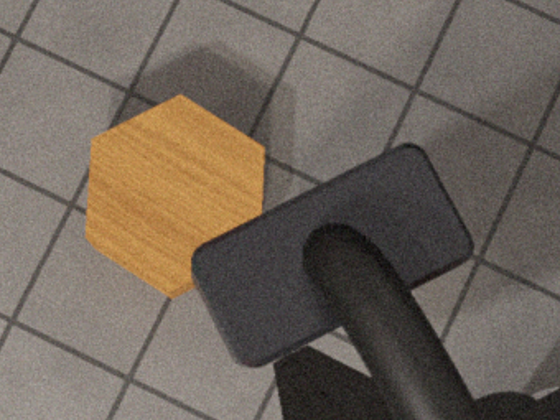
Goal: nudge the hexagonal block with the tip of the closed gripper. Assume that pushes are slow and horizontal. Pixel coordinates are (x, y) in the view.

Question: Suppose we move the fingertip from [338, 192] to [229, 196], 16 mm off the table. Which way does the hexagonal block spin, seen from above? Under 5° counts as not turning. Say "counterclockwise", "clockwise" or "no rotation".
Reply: no rotation
